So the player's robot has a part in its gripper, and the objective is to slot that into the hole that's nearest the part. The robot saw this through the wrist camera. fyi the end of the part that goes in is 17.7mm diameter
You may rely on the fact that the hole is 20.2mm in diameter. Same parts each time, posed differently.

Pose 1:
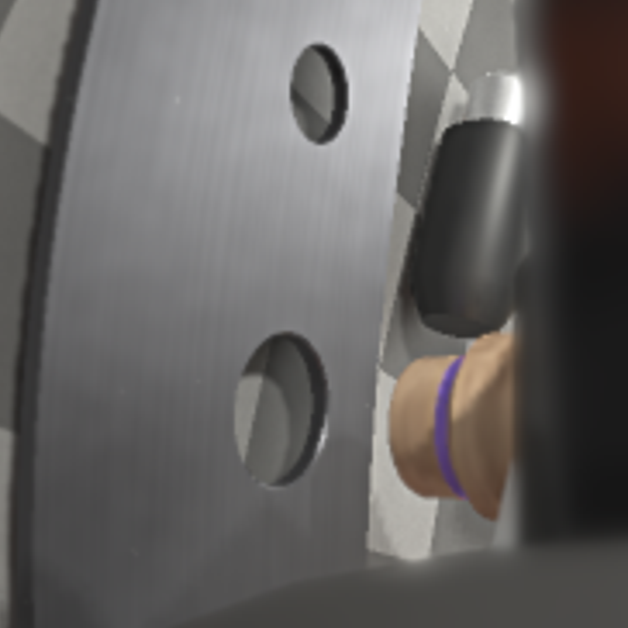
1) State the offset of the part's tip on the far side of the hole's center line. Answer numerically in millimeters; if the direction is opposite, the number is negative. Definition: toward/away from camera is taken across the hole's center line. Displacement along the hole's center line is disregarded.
3.4
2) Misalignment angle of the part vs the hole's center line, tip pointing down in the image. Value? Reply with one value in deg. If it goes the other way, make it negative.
5
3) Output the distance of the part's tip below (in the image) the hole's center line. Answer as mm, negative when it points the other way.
0.4
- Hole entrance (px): (284,411)
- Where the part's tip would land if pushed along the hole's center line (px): (299,416)

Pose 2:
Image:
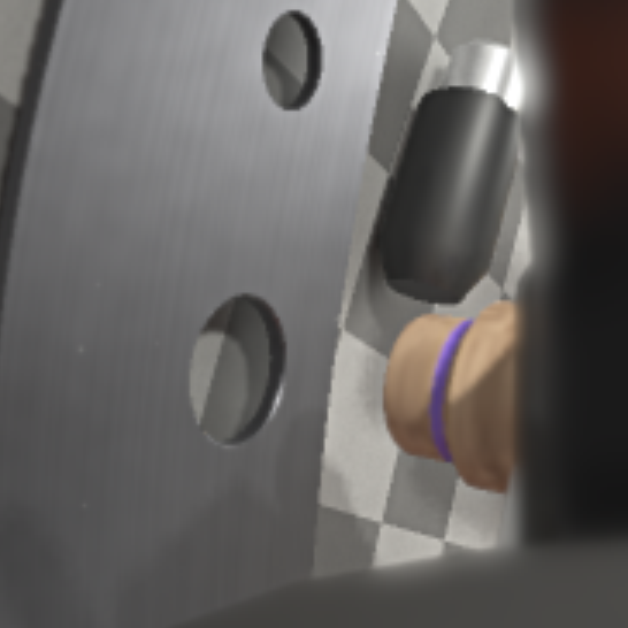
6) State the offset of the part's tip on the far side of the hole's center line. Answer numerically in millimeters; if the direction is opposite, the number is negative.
2.2
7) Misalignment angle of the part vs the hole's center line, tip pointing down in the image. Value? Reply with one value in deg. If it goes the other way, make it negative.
0
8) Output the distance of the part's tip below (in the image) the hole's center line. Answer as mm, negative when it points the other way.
-2.2
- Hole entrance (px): (241,371)
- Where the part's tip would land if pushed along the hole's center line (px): (253,357)

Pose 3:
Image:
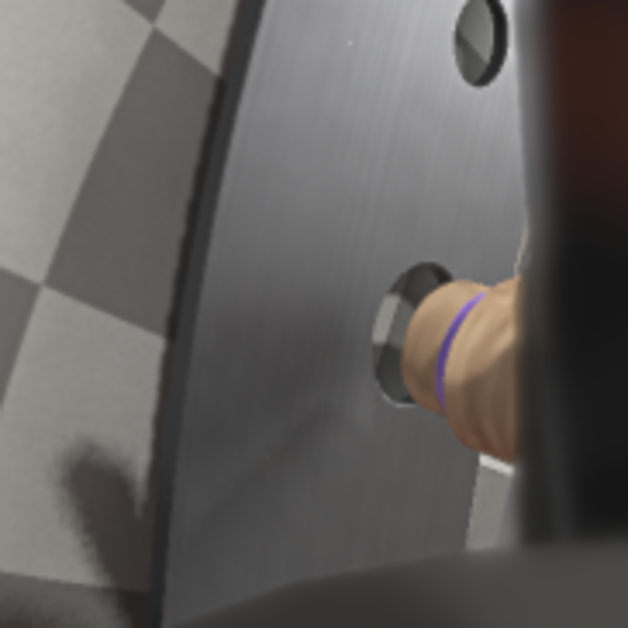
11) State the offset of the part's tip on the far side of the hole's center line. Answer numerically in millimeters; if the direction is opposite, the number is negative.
-5.4
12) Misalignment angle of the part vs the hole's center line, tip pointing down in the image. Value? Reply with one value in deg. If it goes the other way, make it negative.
-5
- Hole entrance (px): (419,335)
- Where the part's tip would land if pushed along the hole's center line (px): (396,332)
